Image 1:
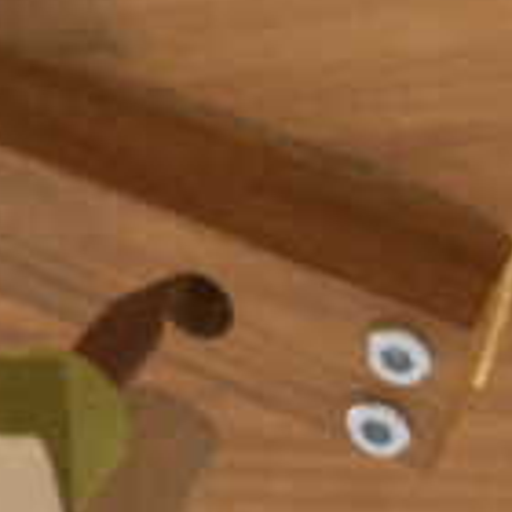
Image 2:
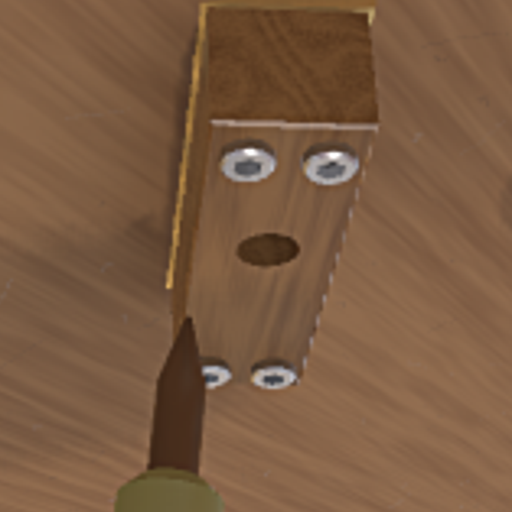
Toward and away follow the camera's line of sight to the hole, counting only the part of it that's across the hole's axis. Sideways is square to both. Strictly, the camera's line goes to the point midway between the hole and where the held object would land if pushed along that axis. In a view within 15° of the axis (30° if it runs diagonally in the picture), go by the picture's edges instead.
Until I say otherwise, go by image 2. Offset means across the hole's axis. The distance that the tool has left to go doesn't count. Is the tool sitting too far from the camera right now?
No
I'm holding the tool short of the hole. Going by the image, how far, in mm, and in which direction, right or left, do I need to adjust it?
10 mm, right
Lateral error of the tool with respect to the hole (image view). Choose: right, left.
Left
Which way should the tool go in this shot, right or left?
It should go right.
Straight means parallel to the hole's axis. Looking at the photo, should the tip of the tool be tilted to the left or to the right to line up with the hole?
To the left.
